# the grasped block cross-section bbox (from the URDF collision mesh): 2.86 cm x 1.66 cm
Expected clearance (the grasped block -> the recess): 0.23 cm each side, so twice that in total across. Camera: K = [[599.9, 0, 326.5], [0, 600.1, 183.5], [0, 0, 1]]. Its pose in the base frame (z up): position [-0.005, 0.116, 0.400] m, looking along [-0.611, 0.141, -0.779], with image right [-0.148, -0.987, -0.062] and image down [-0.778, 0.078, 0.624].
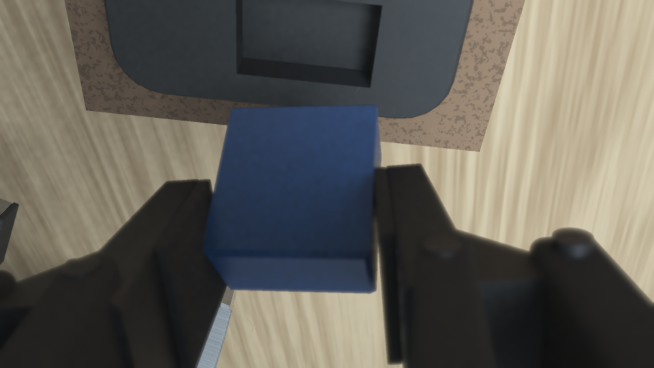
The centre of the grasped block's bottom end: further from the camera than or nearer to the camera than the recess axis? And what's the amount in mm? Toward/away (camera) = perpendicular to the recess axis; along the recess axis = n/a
5.1 mm further

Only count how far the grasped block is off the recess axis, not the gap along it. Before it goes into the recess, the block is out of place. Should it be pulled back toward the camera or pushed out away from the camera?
Pulled back

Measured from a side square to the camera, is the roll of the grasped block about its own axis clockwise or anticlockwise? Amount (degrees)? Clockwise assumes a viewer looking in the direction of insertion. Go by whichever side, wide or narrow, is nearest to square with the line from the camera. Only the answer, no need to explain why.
13° anticlockwise

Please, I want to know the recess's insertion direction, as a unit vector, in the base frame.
[0.00, 0.00, -1.00]

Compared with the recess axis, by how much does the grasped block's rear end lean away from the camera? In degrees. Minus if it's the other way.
19

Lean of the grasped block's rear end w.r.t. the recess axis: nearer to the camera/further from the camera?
Further

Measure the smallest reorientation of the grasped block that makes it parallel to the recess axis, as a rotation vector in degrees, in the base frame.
[4, 19, 0]

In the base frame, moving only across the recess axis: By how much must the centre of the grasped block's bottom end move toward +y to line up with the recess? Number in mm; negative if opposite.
2.3

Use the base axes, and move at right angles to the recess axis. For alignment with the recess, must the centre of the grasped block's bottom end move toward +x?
Yes

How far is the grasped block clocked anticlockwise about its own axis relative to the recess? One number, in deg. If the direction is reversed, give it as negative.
11

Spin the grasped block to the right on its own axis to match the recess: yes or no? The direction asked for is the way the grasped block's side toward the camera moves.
Yes

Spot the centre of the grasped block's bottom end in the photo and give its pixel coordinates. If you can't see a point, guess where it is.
(309, 128)

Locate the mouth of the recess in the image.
(306, 41)

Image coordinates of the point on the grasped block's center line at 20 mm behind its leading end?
(299, 214)

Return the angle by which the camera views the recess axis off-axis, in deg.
26

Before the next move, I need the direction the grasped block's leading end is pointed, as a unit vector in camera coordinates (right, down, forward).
[0.08, -0.85, 0.52]

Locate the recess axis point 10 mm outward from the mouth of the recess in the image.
(302, 60)

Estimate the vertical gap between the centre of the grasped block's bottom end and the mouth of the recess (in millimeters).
28.5

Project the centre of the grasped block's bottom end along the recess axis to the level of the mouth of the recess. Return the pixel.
(319, 63)
